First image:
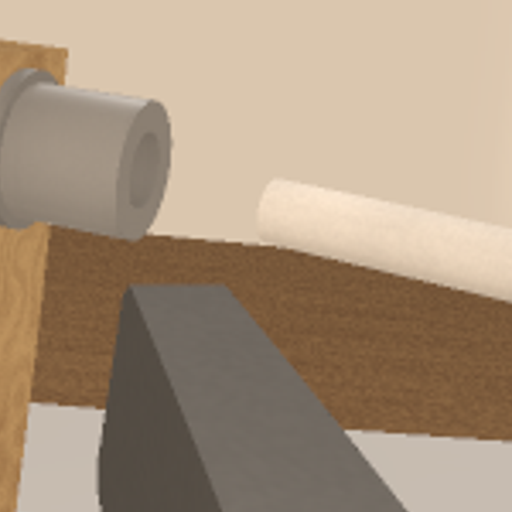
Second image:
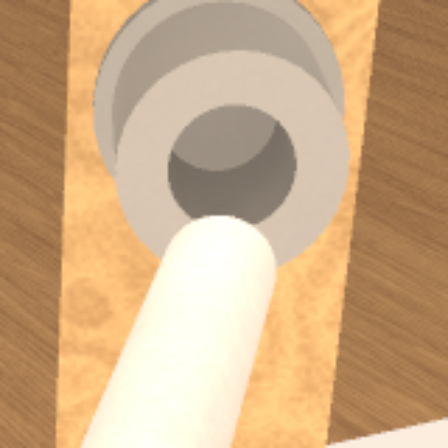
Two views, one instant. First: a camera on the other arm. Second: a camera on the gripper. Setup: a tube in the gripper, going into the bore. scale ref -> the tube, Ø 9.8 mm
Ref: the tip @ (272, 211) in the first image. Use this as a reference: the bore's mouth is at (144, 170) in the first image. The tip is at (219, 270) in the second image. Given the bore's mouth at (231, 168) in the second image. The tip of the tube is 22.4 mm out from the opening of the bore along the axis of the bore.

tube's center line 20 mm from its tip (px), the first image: (392, 238)
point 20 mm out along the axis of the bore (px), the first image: (264, 192)
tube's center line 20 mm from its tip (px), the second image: (188, 357)
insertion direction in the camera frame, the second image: [0.05, -0.52, 0.86]
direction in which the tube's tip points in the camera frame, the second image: [0.23, -0.50, 0.84]
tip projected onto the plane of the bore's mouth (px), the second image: (204, 189)
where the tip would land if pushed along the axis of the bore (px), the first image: (137, 185)
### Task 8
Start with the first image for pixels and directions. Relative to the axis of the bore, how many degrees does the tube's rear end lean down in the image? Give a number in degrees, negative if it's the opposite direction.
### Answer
1.5
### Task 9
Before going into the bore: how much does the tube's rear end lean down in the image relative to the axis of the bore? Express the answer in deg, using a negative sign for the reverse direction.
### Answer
1.5
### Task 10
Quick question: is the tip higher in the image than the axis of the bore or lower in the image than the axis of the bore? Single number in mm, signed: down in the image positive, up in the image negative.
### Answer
2
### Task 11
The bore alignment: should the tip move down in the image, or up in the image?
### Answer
up
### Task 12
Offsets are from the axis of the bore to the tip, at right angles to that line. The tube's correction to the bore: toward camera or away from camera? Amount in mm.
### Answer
Away from camera, 2 mm.
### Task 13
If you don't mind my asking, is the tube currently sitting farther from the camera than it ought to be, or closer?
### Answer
closer
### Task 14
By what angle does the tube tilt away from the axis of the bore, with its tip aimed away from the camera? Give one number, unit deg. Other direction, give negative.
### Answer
10.5
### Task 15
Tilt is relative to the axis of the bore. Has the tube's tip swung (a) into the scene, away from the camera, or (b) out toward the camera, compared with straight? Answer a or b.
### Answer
a
